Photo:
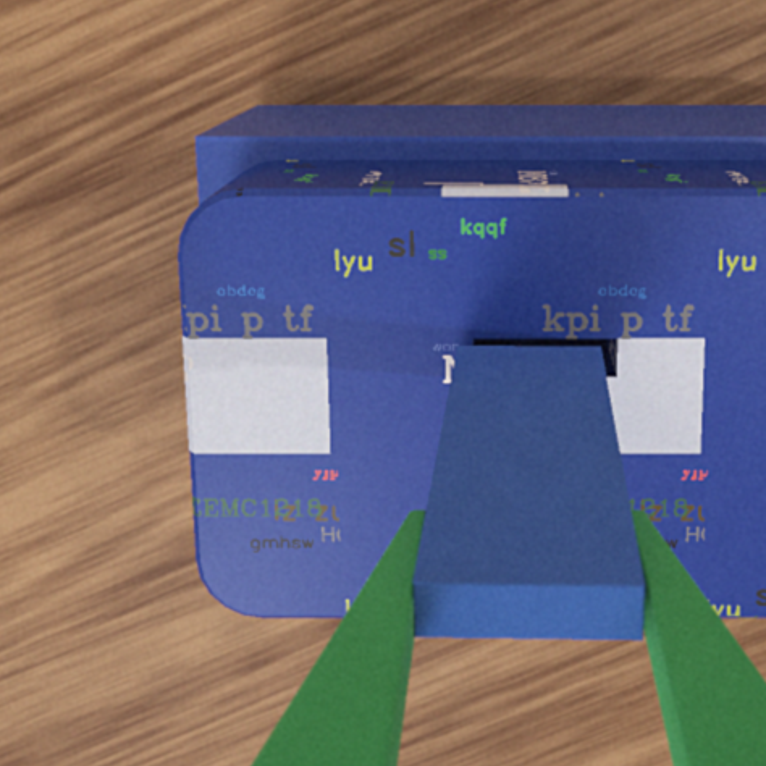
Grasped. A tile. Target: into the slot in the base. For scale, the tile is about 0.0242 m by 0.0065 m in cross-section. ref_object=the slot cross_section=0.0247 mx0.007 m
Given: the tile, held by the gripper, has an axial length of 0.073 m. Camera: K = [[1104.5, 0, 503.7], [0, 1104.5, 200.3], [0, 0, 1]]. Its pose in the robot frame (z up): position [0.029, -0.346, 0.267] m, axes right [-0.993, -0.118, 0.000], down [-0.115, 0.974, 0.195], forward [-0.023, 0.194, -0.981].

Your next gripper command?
Shift the tile 3 mm right. Then push it straight in.

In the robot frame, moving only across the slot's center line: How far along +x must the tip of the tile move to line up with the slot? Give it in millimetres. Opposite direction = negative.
-3

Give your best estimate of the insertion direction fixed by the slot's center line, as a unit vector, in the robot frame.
[0.00, 0.00, -1.00]

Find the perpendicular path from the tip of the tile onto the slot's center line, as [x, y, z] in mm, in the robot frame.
[-2.8, -0.6, 0.0]

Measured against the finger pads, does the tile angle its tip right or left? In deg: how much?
Right, 1 degree
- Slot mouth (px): [545, 358]
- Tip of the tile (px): [528, 364]
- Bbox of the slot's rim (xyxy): [472, 338, 618, 377]
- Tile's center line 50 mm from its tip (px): [528, 507]
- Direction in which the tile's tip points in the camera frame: [0.02, -0.21, 0.98]
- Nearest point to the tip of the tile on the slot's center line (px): [545, 362]
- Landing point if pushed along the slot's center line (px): [528, 359]
